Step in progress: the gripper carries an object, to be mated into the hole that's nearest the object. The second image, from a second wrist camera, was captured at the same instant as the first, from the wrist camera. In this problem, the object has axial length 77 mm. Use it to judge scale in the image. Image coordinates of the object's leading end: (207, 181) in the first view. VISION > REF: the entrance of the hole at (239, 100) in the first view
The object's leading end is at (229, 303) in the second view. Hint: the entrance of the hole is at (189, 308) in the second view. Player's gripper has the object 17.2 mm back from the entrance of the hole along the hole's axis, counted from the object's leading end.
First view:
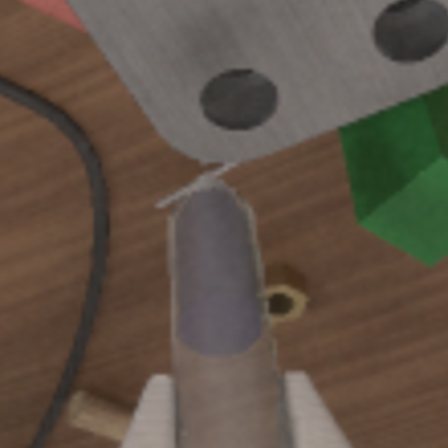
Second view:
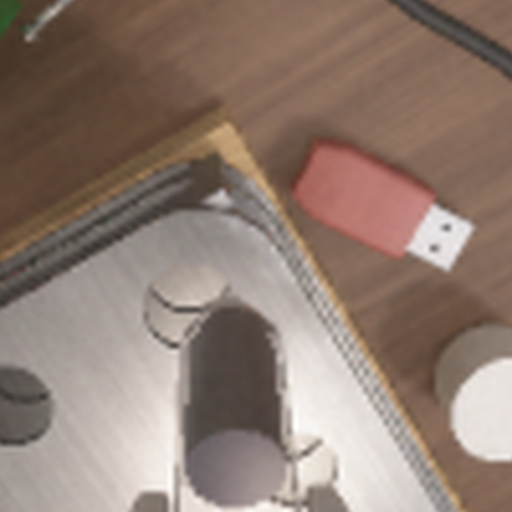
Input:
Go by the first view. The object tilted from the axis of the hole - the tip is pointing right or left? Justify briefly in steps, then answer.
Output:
Tip at (207, 181)
50 mm back along its center line: (224, 354)
If it were straight, that would be at (214, 390)
The difference has a component of 12.1 px right
At about 6.29 px/mm, that's 12.1 / 6.29 = 1.9 mm
Its rear end leans asin(1.9 / 50) = 2° that way, so its tip points left
So: Left
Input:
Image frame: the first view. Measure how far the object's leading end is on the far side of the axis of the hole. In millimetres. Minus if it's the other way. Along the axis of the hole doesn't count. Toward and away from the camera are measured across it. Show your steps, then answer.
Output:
The first view: tip at (207, 181), hole at (239, 100)
The second view: tip at (229, 303), hole at (189, 308)
Let g be the gap along the axis, d the offset away from the first view's camera, and s the offset to the right in the first view
s ≈ -7.4 mm
In the first view it looks 15.6 mm out along the axis: 0.63 g + 0.78 d + 0.02 s = 15.6
In the second view it looks -0.6 mm out along the axis: 0.35 g - 0.93 d + 0.11 s = -0.6
Solving: g = 17.2 mm, d = 6.3 mm
So: 6.3
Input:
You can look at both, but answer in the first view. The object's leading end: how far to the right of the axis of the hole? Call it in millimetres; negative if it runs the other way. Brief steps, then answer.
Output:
Tip at (207, 181), hole at (239, 100)
Gap along the axis ≈ 17.2 mm
Pushed straight in, it lands at (205, 125)
Its miss has a component of 35.1 px left
Scale that way ≈ 4.72 px/mm
Offset = 35.1 / 4.72 = 7.4 mm
So: -7.4
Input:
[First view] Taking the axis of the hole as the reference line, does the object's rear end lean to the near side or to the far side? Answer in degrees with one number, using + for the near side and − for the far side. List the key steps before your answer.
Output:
If it were straight, the object would be seen about 44° from end-on
It's seen about 34° from end-on
Its rear end leans 44 - 34 = 10° to the near side, so its tip points to the far side
So: 10
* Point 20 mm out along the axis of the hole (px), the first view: (244, 165)
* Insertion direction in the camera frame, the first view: [-0.01, -0.55, 0.84]
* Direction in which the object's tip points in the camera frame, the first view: [-0.04, -0.39, 0.92]
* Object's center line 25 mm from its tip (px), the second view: (233, 391)
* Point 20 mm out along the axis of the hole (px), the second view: (189, 351)
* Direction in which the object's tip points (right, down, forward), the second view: [0.01, -0.37, 0.93]
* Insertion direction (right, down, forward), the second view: [-0.01, -0.19, 0.98]
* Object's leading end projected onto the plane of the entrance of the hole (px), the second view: (226, 269)
